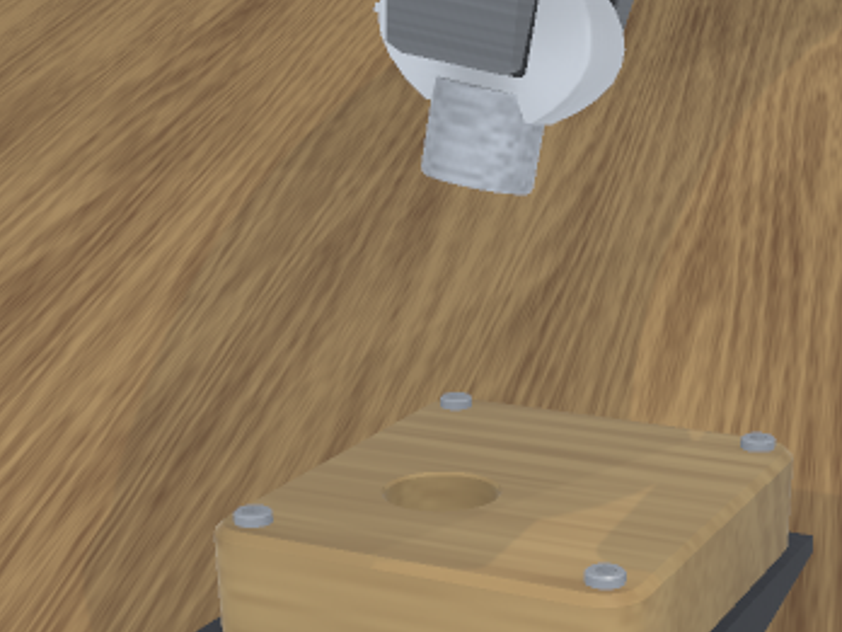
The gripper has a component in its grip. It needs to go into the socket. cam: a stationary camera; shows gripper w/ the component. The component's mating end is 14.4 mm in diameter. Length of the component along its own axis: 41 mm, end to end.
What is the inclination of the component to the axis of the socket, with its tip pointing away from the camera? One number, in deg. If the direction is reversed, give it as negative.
-3
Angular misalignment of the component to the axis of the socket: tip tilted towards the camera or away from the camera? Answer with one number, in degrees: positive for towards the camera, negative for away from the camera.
+3
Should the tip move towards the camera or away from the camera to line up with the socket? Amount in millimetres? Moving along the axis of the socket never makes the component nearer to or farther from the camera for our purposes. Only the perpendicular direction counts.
Away, 2.1 mm
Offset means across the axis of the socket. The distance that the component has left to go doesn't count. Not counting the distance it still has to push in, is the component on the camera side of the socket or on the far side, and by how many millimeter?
On the camera side, 2.1 mm.
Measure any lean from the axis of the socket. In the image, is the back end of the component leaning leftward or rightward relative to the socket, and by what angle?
Rightward, 11°
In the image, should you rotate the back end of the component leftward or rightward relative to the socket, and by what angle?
Leftward, 11°
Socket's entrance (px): (441, 490)
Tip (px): (476, 182)
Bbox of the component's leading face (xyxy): [423, 170, 529, 194]
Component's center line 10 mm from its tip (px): (490, 100)
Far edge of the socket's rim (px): (441, 472)
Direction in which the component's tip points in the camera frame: [-0.19, 0.90, 0.38]
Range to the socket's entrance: 24.8 cm
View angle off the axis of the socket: 71 deg
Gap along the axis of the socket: 41.7 mm
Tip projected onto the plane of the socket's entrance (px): (481, 495)
